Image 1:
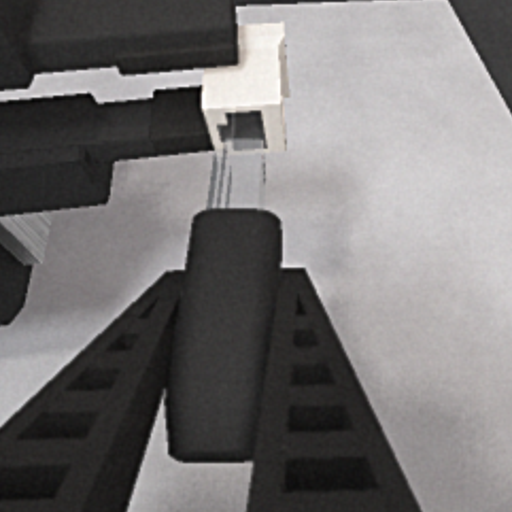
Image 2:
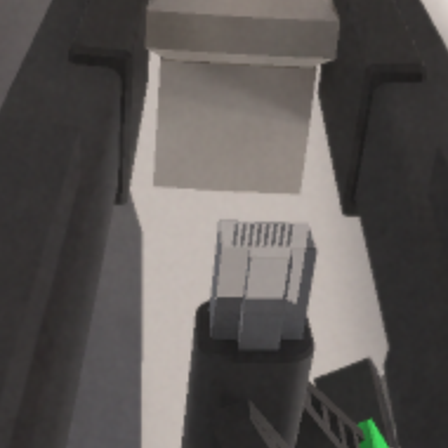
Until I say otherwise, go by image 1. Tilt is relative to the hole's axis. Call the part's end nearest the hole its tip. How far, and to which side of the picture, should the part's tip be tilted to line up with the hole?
5° to the left

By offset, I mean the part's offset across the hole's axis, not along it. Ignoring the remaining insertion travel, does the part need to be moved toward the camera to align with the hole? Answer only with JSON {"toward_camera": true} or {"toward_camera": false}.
{"toward_camera": false}

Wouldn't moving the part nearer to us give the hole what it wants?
No
